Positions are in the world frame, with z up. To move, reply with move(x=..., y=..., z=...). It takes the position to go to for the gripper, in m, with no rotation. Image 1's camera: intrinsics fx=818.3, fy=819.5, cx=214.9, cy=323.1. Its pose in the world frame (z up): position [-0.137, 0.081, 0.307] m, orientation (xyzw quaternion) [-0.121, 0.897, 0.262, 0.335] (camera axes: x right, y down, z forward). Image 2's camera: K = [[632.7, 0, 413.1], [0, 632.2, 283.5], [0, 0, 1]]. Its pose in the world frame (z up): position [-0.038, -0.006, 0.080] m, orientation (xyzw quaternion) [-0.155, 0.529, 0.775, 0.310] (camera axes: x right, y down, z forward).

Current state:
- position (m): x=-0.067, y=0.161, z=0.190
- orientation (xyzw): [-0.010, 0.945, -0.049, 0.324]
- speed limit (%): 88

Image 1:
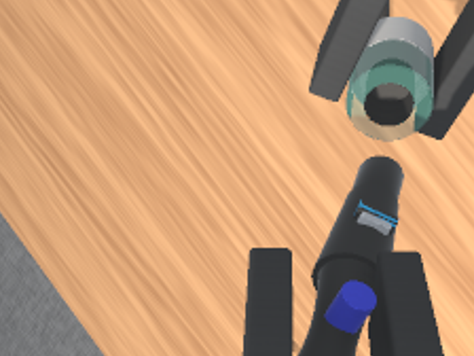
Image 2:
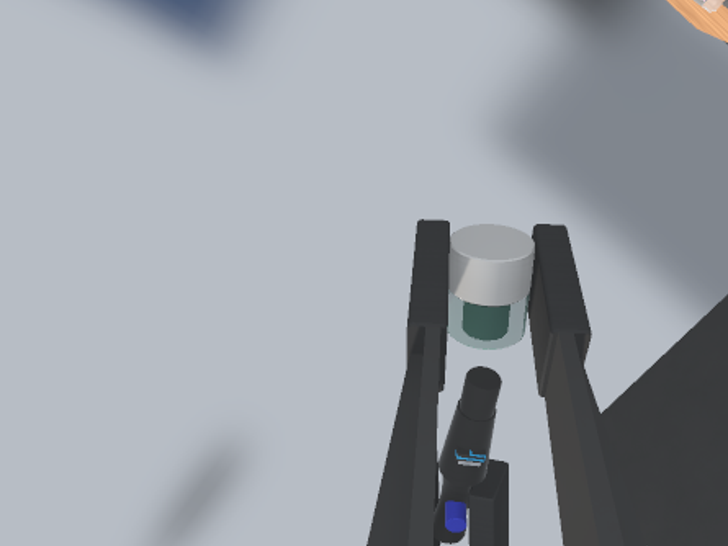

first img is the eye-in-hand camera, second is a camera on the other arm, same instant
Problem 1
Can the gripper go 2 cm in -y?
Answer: move(x=-0.067, y=0.141, z=0.190)

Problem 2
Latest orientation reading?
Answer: [-0.010, 0.945, -0.049, 0.324]
